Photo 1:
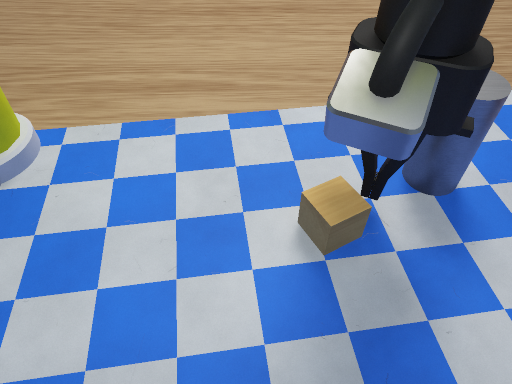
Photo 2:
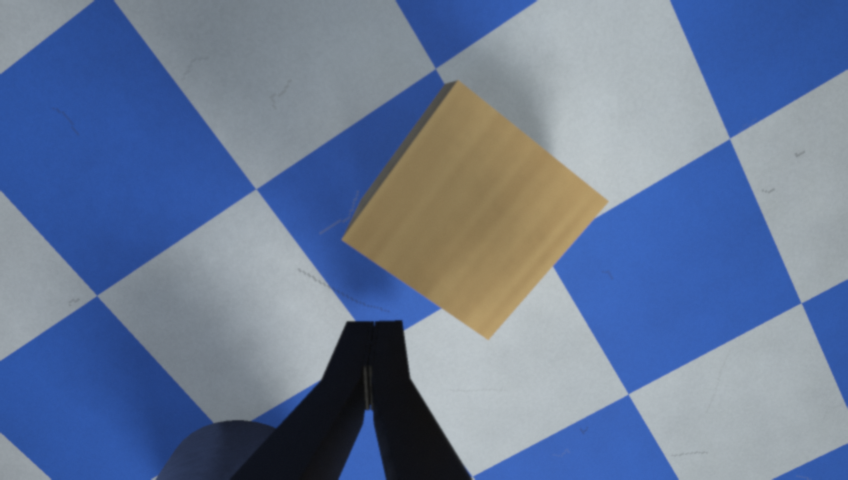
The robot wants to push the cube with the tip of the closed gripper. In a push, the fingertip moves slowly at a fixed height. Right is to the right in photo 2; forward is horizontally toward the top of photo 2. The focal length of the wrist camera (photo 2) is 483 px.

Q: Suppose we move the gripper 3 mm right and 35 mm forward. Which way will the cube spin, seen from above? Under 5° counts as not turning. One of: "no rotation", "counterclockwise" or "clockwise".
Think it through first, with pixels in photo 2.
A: The push goes from (375, 340) to (385, 199).
In photo 2, it goes mostly up.
The center of mass is at (464, 200).
The push's line passes left of the center of mass.
Pushing up, left of the center of mass, turns it clockwise.
Answer: clockwise

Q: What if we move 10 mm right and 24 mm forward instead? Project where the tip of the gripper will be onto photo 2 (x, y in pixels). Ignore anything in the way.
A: (417, 244)
